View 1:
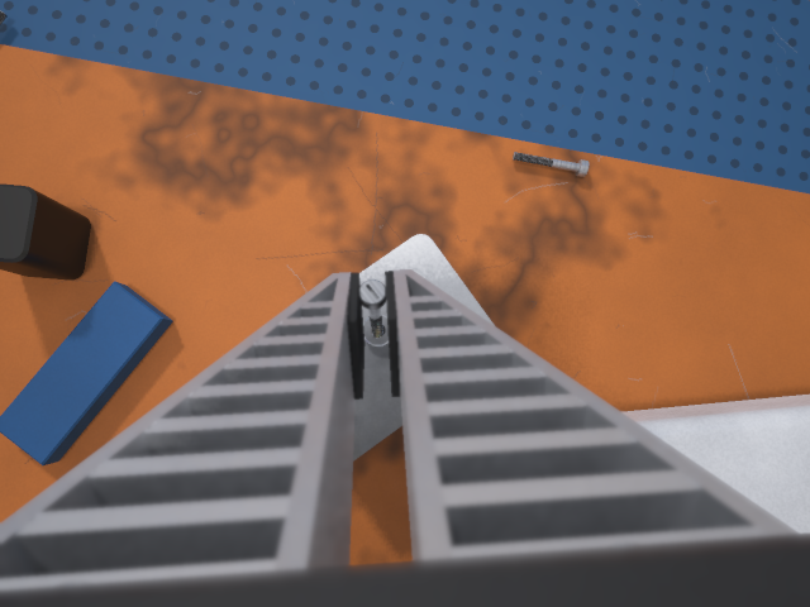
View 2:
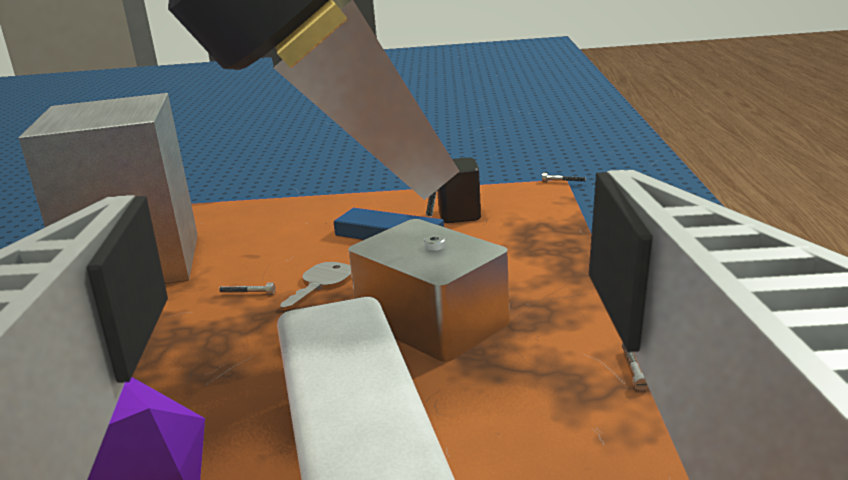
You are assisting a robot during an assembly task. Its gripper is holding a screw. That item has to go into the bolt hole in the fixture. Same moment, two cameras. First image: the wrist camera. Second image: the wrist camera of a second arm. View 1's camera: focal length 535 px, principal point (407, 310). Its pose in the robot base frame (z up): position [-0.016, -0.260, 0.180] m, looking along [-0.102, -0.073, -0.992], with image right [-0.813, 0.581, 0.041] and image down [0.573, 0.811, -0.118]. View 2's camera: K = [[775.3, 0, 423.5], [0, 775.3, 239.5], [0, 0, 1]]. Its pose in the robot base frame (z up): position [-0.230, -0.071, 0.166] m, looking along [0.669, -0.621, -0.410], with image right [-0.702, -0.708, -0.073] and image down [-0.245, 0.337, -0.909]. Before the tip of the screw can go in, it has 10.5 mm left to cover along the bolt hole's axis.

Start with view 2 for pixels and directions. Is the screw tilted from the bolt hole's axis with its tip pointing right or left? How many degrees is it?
14° left

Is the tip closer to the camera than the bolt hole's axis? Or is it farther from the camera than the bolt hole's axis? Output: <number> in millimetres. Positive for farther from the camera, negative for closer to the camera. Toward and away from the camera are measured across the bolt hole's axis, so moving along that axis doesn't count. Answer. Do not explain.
0

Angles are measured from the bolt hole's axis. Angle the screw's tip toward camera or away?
away

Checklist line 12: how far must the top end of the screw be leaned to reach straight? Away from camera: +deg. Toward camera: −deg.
-4°

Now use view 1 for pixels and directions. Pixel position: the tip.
(377, 332)

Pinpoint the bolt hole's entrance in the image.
(378, 330)

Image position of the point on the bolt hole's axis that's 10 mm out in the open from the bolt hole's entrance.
(377, 326)

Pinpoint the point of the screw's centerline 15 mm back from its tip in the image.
(374, 311)

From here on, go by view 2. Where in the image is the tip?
(428, 215)

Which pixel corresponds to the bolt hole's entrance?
(434, 238)

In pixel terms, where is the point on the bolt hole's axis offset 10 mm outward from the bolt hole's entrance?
(432, 216)

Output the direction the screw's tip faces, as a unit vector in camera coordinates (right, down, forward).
[-0.17, 0.92, 0.35]

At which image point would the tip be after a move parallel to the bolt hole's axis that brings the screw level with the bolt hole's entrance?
(430, 239)

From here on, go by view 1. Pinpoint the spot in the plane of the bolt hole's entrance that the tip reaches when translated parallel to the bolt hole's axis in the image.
(377, 335)

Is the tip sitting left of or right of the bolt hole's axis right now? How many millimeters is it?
0 mm

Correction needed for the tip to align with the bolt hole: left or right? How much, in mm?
0 mm

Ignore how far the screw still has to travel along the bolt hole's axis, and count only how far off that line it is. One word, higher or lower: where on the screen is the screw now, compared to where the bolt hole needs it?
lower

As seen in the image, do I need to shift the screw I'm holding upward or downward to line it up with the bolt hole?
upward
